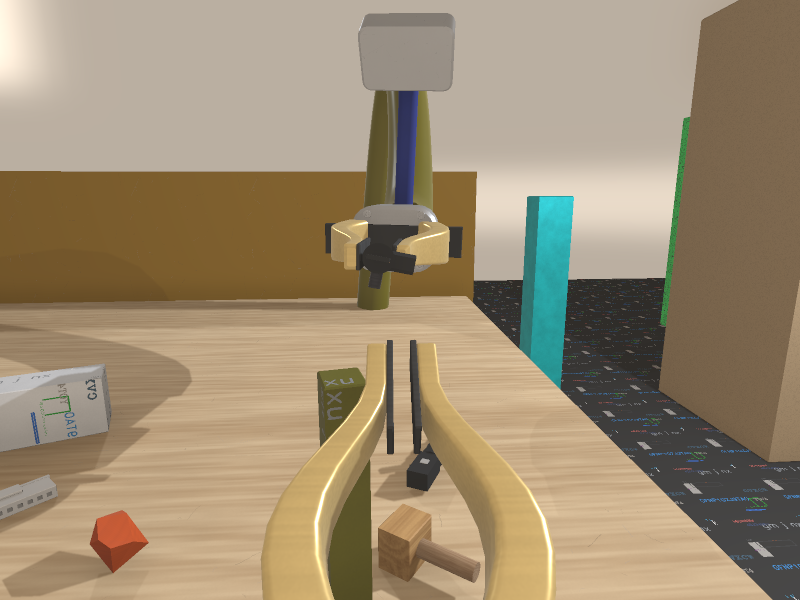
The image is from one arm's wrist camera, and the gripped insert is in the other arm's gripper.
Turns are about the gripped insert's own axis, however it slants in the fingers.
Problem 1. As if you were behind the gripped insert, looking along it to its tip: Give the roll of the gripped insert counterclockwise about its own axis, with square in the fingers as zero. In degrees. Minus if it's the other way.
+9.1
